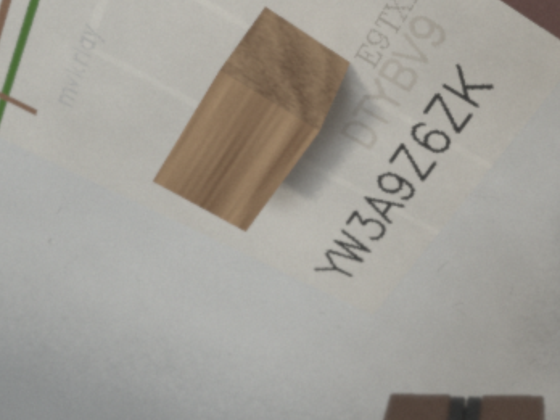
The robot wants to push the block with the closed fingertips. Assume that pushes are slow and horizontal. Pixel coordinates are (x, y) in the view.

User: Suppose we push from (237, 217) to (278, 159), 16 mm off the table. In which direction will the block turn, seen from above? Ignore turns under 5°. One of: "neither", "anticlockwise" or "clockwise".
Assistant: anticlockwise
